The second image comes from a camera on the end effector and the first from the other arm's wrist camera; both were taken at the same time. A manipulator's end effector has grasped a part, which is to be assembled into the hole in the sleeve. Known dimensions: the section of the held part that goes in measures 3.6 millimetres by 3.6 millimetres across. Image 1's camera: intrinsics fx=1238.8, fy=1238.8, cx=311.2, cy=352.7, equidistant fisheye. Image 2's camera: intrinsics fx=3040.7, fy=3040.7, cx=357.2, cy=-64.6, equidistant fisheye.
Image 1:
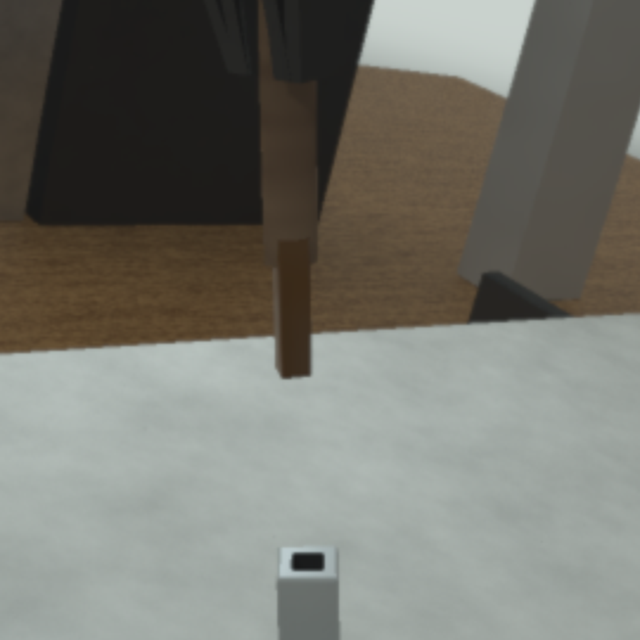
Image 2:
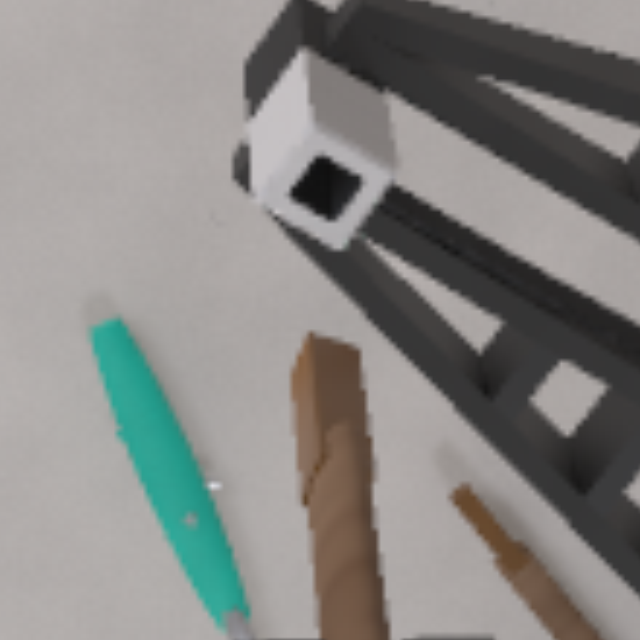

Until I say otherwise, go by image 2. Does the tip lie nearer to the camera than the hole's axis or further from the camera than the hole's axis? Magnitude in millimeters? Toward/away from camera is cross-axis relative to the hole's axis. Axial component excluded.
0.5 mm further

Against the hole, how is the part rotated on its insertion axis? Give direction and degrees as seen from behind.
Anticlockwise 14°

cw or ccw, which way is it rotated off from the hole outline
ccw
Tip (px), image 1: (293, 372)
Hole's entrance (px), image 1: (307, 561)
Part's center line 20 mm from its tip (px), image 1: (290, 201)
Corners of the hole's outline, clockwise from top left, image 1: (292, 553), (323, 553), (323, 570), (292, 570)
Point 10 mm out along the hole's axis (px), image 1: (306, 490)
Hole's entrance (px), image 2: (326, 188)
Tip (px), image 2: (324, 361)
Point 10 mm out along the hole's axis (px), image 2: (333, 249)
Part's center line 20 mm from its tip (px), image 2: (342, 523)
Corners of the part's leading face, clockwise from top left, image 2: (307, 329), (361, 346), (341, 393), (288, 377)
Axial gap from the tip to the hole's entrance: 25.0 mm
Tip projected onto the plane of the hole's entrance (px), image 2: (307, 197)
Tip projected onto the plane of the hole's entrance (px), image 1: (297, 558)
